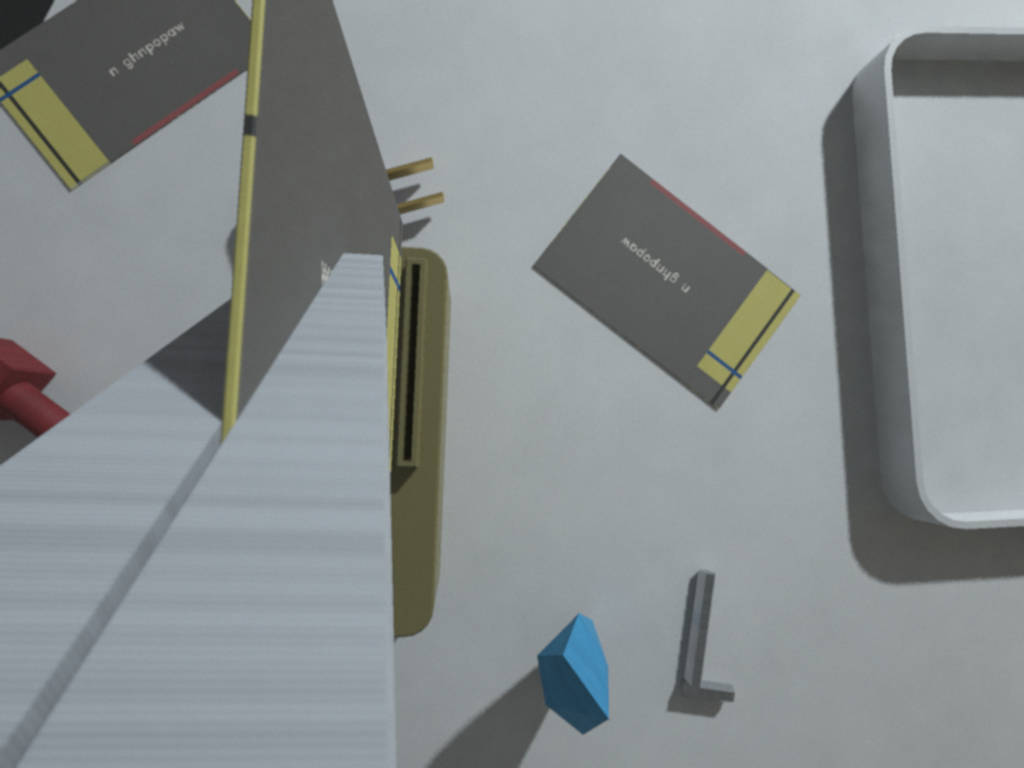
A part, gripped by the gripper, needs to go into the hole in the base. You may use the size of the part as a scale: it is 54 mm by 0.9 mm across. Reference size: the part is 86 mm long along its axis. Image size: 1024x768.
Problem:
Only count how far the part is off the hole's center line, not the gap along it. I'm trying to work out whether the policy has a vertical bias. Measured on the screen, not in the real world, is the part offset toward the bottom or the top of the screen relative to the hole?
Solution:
Bottom
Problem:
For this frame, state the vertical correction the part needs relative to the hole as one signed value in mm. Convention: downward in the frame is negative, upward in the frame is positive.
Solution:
+0.6 mm
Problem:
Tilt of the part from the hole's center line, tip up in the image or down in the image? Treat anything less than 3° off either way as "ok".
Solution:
ok
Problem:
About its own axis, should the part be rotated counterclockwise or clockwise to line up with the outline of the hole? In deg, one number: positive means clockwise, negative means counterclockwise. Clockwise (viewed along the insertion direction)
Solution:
0
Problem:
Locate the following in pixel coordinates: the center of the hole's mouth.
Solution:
x=411, y=361
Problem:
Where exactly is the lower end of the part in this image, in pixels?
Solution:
x=394, y=345
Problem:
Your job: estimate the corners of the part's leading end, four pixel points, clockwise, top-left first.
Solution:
x=398, y=229, x=402, y=229, x=391, y=465, x=386, y=465
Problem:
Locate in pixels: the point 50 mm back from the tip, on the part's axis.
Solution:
x=348, y=292
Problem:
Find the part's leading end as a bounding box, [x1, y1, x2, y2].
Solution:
[386, 229, 402, 465]
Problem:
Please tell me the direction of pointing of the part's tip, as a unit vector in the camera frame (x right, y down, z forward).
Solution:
[-0.08, 0.07, 0.99]
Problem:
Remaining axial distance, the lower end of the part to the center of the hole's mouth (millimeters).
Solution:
Can't tell exactly from nearly end-on: about 23 to 41 mm. A side view would settle it.
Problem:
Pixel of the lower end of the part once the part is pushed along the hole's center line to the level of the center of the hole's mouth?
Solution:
x=411, y=363
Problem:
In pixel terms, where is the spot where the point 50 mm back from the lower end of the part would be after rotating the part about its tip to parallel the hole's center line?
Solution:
x=347, y=295
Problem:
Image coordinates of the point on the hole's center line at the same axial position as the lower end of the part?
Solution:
x=394, y=342
